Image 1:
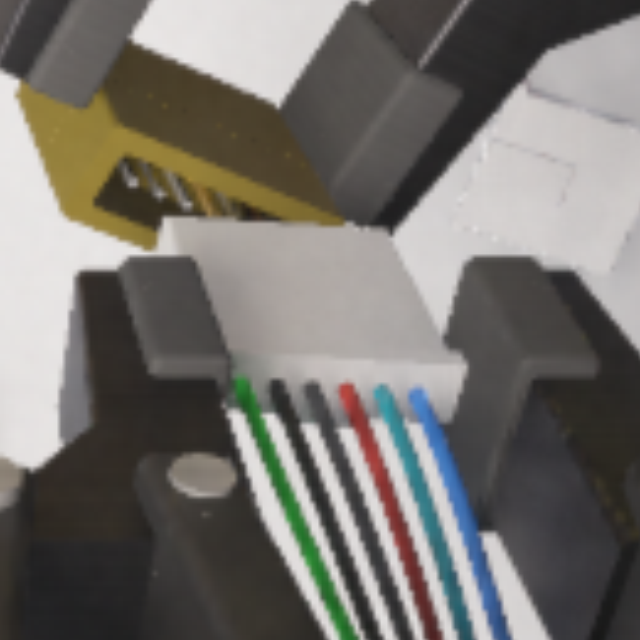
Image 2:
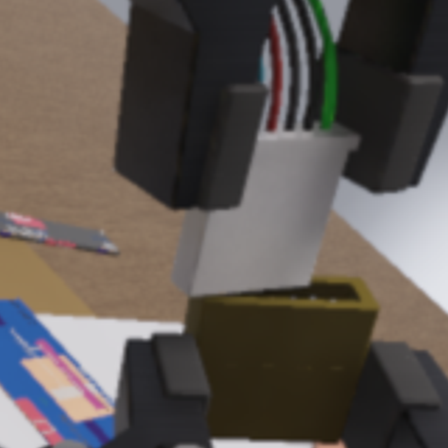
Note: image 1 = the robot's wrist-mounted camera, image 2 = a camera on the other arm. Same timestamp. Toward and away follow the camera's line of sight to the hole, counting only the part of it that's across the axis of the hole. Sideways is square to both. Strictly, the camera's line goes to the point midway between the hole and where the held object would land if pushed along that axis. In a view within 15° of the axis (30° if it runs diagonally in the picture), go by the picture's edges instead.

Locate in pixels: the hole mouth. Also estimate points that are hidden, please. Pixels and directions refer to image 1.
(204, 219)

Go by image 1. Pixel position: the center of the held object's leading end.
(269, 246)

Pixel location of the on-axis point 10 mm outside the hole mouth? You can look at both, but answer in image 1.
(233, 276)

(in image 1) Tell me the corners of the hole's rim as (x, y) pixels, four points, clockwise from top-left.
(124, 152), (318, 233), (281, 282), (89, 205)

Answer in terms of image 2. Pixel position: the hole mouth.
(285, 289)

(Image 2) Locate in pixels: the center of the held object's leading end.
(239, 283)

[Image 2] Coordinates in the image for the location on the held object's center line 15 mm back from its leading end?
(265, 186)

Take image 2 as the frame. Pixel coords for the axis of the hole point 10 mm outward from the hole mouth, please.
(300, 226)

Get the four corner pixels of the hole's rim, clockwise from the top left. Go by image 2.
(209, 277), (351, 283), (363, 301), (216, 295)

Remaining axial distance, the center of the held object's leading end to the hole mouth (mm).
1 mm

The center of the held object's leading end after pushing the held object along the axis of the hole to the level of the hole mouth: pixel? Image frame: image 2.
(238, 287)

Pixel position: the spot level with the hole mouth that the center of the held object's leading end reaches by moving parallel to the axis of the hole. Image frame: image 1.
(267, 242)

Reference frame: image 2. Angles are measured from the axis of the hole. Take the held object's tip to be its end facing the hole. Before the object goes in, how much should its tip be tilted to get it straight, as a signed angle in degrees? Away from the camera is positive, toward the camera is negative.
+2°

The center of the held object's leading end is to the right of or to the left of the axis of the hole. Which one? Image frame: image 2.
left

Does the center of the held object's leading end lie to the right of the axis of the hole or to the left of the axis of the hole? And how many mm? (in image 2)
6 mm left

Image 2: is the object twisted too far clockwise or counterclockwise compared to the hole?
counterclockwise

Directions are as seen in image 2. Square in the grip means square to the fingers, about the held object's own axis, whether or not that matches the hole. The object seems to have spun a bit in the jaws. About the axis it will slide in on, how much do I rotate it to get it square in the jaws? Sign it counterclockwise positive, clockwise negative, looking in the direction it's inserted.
4°

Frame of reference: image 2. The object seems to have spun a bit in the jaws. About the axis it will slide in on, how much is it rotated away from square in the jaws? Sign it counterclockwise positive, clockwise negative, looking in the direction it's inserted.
-4°

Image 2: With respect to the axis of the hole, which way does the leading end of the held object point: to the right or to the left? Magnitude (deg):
2° left

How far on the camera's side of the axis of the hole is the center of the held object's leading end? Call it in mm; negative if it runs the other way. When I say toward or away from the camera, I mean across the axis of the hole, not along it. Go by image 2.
2

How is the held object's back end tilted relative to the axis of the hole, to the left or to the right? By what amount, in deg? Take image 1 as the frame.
3° left

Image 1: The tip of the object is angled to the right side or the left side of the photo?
It is angled to the right side.

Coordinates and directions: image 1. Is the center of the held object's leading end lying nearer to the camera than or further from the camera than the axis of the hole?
further

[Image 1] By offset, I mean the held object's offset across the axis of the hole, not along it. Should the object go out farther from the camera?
No
